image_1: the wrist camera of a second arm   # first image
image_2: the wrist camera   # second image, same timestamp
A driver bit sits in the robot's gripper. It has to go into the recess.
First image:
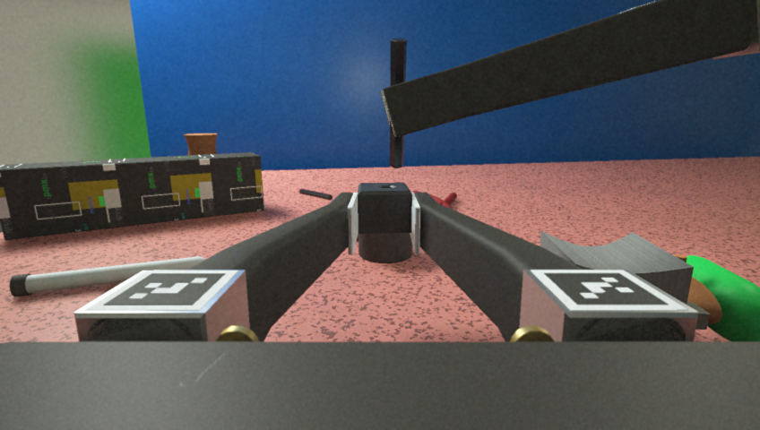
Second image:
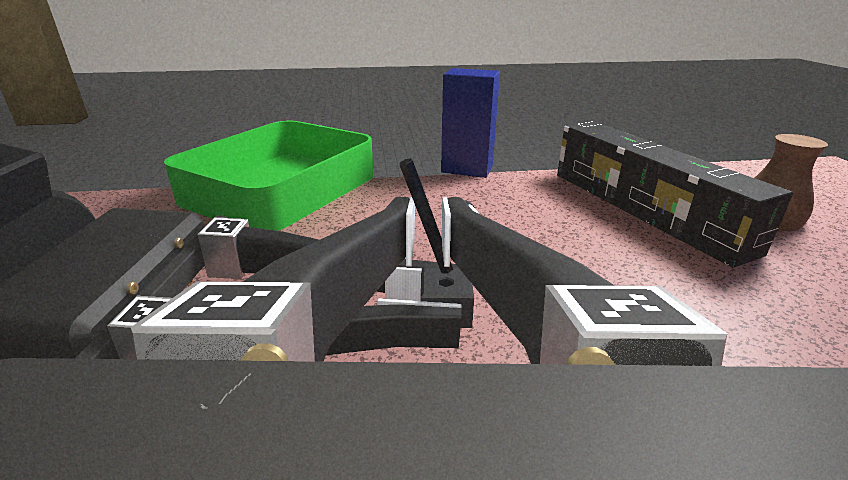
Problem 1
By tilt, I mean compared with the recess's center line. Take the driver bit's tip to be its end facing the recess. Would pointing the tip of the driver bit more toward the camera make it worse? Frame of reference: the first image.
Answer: No
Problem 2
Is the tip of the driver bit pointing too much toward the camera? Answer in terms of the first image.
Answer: No
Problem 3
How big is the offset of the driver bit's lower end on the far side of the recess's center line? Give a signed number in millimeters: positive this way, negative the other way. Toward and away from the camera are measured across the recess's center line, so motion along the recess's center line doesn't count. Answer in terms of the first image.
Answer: 0.5
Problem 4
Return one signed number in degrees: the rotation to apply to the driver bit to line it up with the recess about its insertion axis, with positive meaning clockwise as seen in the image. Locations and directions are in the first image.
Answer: 9
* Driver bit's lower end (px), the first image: (396, 165)
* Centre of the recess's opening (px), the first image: (386, 186)
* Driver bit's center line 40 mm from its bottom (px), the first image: (398, 58)
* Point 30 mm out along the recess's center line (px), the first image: (386, 107)
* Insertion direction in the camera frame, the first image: [0.00, 0.97, 0.24]
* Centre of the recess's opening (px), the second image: (445, 281)
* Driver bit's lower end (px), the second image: (447, 270)
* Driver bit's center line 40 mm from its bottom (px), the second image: (411, 176)
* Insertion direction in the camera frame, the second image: [0.00, 0.87, 0.50]
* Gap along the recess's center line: 8.0 mm
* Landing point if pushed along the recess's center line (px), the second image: (446, 287)
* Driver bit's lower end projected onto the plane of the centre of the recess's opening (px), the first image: (396, 186)
